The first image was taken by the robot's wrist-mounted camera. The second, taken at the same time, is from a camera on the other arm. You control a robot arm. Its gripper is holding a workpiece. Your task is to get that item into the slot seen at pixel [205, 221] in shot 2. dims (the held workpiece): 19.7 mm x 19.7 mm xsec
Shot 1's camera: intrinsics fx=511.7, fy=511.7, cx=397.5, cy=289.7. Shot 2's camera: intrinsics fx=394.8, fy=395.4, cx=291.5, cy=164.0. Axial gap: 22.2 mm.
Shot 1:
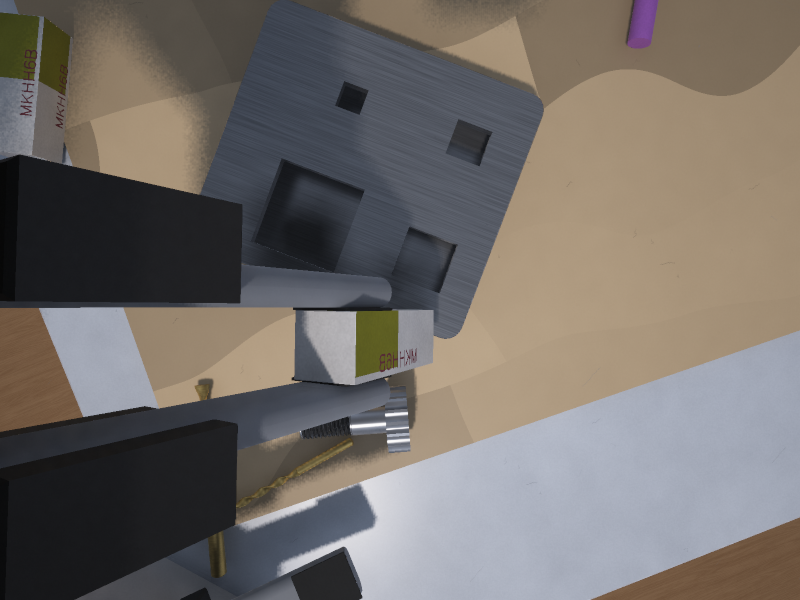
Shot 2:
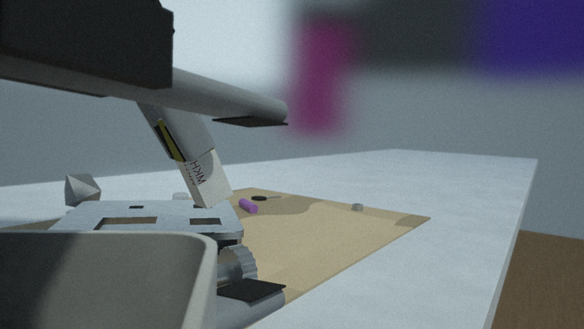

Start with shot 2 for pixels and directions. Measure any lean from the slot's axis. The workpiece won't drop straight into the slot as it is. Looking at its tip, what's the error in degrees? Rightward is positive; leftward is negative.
+23°
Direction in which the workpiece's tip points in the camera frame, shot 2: [0.33, 0.90, 0.30]
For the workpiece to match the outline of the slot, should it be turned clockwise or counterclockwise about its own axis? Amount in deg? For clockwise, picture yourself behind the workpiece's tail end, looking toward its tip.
Clockwise, 20°
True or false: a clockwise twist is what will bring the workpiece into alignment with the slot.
True
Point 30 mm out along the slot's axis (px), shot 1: [429, 256]
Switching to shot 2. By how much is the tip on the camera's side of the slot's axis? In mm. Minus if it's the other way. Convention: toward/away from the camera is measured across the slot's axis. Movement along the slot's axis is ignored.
+29.9
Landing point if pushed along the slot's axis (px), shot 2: [213, 233]
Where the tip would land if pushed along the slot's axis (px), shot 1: [408, 329]
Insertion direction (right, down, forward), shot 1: [0.00, -0.02, 1.00]
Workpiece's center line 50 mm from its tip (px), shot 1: [341, 344]
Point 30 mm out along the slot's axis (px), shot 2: [206, 180]
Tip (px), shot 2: [214, 199]
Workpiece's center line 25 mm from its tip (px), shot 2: [199, 164]
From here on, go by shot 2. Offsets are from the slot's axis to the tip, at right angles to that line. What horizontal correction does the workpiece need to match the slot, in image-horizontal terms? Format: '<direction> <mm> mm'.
left 5.8 mm
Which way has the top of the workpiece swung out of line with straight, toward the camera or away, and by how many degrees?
Toward the camera, 8°
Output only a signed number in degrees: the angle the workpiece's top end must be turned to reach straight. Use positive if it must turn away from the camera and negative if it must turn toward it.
8
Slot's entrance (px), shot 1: [424, 259]
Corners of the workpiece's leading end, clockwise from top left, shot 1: [386, 309], [433, 309], [433, 362], [385, 359]
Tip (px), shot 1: [409, 335]
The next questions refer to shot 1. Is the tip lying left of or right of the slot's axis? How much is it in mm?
Left, 7.0 mm
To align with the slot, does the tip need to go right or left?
Right
